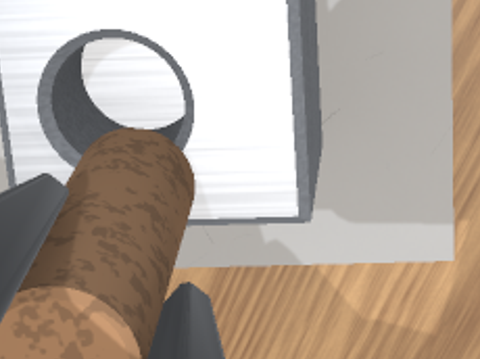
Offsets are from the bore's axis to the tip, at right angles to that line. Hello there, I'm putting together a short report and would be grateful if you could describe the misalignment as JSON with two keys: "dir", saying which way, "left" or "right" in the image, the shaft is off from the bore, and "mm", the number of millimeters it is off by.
{"dir": "right", "mm": 2.8}
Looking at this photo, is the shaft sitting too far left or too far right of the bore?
It's sitting too far right.
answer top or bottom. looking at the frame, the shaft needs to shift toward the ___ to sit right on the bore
top
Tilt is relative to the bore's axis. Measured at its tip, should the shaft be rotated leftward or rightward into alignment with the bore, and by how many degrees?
Rightward, 2°
